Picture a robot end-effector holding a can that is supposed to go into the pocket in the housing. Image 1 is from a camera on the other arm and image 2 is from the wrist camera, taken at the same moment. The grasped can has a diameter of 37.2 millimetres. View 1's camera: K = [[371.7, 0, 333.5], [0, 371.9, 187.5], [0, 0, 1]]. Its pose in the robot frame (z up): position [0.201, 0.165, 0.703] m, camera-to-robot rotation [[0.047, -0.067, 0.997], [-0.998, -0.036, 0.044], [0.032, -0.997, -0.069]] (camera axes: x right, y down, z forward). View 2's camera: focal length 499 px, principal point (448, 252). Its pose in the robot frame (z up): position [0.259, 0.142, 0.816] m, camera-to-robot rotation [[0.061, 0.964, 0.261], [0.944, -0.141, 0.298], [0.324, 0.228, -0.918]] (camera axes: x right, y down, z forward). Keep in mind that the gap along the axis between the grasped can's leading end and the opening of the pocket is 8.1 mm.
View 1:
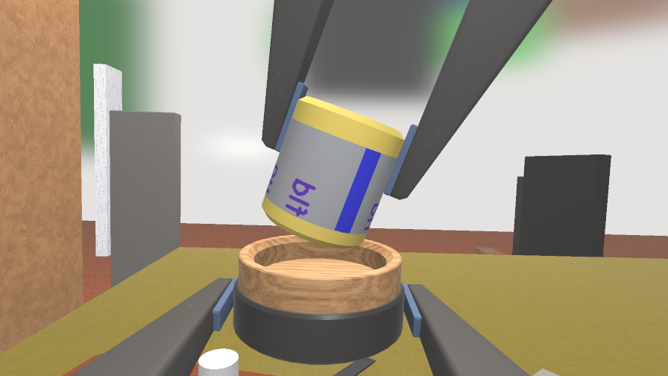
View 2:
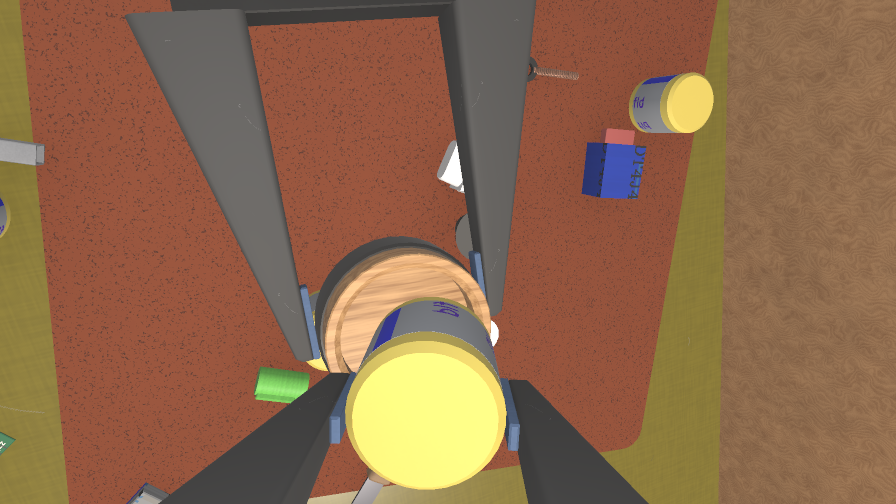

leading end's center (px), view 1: (311, 226)
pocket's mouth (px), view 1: (320, 251)
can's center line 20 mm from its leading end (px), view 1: (331, 172)
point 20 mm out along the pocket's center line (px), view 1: (322, 193)
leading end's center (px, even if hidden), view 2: (432, 353)
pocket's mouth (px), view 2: (412, 337)
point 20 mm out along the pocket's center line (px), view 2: (430, 363)
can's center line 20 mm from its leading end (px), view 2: (429, 382)
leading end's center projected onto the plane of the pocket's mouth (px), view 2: (424, 343)
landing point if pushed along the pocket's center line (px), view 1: (310, 248)
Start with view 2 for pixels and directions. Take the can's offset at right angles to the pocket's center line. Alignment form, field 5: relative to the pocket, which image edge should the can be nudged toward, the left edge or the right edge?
Left edge
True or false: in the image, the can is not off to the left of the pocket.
True
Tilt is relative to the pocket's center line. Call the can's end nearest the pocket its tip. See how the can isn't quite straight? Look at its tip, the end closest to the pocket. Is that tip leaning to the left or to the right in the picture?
Right
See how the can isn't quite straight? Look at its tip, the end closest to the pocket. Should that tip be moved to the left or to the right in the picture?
Left
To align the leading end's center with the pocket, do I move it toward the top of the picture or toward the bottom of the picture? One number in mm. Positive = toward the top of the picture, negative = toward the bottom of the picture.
+2.6
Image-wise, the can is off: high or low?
Low
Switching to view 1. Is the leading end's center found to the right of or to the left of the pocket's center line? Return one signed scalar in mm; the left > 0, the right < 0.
+3.5
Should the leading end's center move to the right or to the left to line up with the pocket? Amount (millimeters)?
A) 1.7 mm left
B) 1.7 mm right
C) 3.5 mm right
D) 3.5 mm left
C
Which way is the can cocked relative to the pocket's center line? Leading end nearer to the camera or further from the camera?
further
